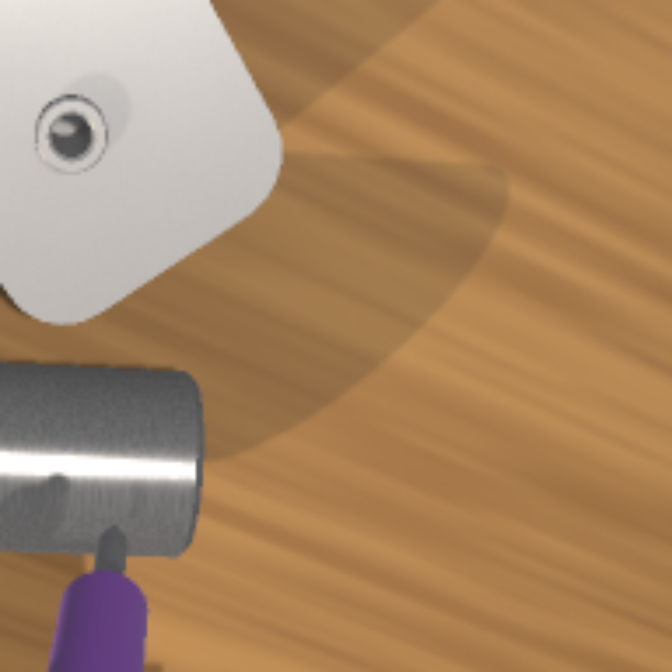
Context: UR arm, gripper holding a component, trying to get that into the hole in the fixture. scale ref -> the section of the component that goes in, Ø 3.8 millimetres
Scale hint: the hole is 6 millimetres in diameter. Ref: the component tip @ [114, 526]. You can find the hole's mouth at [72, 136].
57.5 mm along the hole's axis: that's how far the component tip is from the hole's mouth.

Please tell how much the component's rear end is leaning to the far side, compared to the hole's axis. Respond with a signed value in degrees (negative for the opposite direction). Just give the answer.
-4

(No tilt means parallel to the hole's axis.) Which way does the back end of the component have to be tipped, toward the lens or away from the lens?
Away from the lens

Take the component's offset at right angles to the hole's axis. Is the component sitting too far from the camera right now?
Yes

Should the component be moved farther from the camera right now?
No

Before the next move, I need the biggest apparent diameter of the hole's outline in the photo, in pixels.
43

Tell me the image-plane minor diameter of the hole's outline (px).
41

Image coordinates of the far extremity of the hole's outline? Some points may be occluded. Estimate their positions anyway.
[77, 157]

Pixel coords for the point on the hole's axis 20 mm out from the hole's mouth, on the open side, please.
[83, 167]

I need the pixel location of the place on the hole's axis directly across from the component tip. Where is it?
[110, 240]

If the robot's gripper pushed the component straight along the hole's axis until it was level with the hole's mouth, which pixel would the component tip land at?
[78, 374]
